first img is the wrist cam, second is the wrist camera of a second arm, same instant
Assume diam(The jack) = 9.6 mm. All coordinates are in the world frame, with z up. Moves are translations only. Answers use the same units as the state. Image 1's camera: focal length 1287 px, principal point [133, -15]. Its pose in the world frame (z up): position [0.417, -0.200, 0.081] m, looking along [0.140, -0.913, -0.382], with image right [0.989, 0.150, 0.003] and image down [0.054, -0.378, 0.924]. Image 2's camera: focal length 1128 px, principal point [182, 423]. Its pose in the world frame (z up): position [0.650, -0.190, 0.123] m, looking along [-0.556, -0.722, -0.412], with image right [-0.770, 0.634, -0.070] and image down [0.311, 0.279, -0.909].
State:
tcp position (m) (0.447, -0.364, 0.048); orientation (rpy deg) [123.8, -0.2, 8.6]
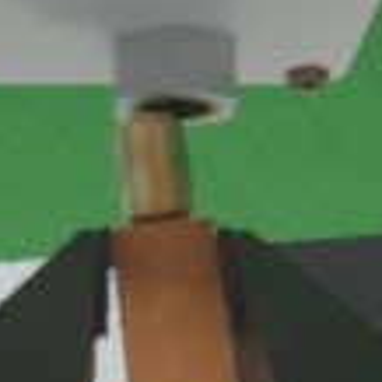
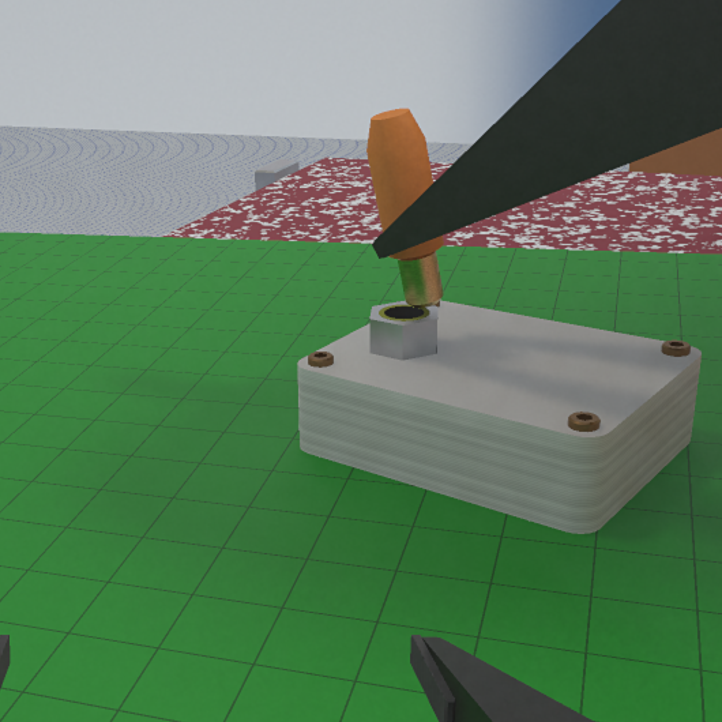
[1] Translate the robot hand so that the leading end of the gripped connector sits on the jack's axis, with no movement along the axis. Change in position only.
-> (0.004, -0.003, 0.000)

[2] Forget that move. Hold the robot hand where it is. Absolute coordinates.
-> (0.447, -0.364, 0.048)

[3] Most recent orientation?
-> [123.8, -0.2, 8.6]
